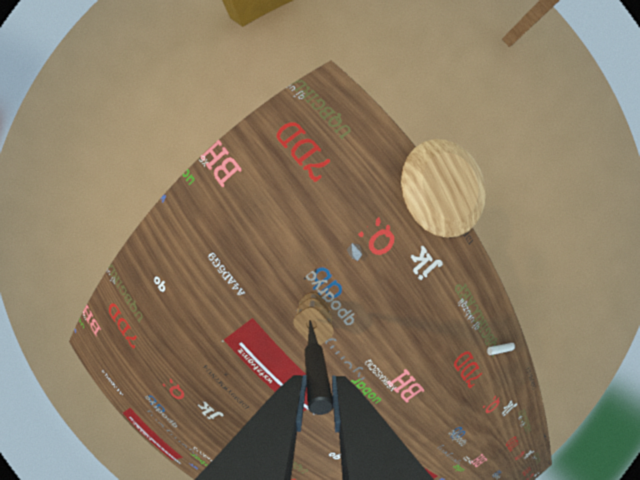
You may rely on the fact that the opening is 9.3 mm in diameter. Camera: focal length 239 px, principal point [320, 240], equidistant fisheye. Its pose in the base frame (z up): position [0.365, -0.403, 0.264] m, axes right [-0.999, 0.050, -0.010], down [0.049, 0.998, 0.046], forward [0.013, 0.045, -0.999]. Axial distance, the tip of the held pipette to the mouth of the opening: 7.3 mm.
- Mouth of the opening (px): [311, 324]
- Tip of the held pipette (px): [310, 320]
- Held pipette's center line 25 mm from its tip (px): [311, 333]
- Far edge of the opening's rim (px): [311, 329]
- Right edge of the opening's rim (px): [317, 325]
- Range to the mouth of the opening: 21.3 cm
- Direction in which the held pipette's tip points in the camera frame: [-0.08, -0.06, 1.00]
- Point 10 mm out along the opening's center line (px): [311, 329]
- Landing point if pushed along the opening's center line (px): [310, 317]
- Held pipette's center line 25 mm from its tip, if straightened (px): [308, 333]
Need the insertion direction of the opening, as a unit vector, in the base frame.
[0.00, 0.00, -1.00]
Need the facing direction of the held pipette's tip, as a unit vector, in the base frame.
[0.09, -0.01, -1.00]
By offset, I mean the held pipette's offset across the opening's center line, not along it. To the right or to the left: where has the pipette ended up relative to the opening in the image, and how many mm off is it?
To the left, 2 mm
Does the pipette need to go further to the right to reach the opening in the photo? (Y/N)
Y
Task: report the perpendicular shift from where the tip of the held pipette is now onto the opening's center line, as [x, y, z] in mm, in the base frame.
[-0.6, 7.0, 0.0]
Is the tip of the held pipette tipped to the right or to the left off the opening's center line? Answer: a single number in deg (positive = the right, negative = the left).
-5.3
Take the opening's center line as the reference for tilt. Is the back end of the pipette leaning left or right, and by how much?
Right, 5.3°
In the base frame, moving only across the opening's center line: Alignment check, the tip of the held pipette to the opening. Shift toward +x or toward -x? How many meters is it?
-x, 0.001 m
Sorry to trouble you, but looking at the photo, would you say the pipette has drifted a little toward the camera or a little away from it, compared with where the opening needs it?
toward
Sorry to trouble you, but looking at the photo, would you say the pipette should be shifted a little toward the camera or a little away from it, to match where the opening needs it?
away
